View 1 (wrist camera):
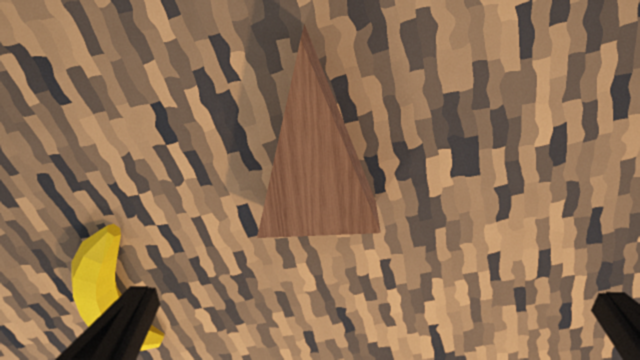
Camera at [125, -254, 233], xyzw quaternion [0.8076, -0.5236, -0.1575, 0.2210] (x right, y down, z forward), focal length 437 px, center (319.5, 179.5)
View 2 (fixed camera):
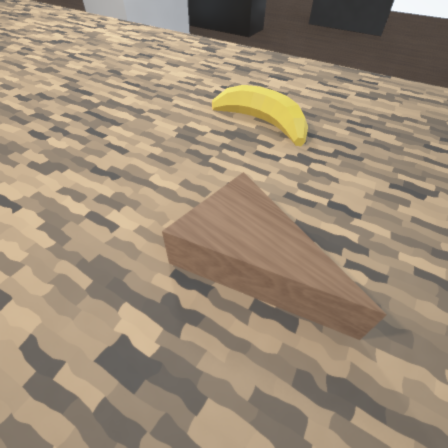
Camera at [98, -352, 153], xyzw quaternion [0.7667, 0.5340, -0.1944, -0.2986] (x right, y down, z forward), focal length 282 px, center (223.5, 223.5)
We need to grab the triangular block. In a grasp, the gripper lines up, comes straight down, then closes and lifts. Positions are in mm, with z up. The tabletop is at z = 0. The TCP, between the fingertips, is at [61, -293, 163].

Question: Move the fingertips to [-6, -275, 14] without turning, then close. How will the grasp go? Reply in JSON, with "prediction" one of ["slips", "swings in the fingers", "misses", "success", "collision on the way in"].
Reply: {"prediction": "collision on the way in"}

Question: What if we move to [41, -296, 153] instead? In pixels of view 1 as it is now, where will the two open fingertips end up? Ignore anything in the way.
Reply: [164, 321] and [528, 326]

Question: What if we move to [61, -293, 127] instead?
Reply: [199, 204] and [530, 207]

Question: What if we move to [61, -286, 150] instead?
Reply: [148, 247] and [543, 251]

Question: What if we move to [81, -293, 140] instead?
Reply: [206, 173] and [600, 175]

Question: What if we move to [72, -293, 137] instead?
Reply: [201, 194] and [571, 197]

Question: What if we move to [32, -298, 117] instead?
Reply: [198, 254] and [476, 257]
